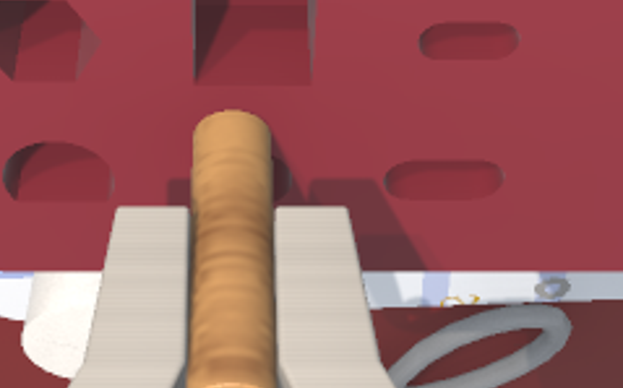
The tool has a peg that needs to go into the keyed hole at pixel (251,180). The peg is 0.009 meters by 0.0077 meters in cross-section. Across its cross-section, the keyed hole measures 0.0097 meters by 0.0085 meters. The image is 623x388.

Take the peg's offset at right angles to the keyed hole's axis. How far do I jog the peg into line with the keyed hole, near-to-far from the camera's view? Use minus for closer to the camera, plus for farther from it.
+6.6 mm
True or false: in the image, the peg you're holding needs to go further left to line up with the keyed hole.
False
